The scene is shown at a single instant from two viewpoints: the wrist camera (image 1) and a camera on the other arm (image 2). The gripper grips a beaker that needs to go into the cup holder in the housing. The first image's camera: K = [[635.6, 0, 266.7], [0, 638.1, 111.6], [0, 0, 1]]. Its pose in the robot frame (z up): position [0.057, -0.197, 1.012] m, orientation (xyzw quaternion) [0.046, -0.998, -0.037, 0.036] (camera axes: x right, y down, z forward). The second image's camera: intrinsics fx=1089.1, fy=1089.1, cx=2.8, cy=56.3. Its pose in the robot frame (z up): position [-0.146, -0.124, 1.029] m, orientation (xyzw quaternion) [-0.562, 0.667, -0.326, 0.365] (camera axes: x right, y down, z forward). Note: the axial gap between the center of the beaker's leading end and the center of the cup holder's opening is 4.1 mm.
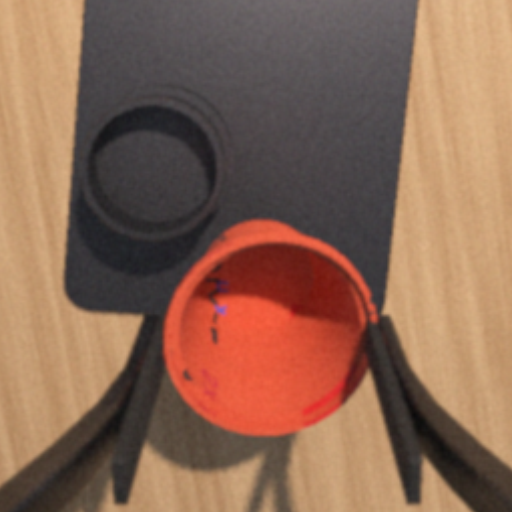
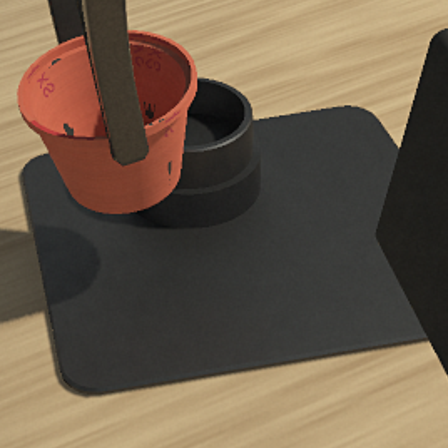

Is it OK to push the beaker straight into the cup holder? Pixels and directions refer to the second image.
Not yet. Swing the beaker's tail end 5 deg to the right and 3 deg away from the viewer, pivoting on its leading end. Shift the beaker 15 mm to the right and 29 mm away from the viewer. Then push it straight in.
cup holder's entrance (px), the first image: (152, 169)
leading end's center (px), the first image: (259, 276)
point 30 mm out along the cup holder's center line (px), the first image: (133, 199)
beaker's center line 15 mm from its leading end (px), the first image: (266, 309)
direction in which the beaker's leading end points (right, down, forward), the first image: [-0.10, -0.17, 0.98]
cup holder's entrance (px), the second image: (186, 111)
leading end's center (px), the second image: (123, 173)
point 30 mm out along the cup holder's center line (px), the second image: (182, 5)
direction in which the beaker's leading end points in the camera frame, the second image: [0.20, 0.81, 0.56]
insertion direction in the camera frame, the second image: [0.12, 0.84, 0.52]
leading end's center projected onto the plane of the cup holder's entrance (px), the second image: (124, 188)
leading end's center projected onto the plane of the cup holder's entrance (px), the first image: (258, 270)
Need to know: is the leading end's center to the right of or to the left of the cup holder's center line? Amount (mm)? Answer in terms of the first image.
right, 23 mm
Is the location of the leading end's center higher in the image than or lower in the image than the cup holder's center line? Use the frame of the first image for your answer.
lower
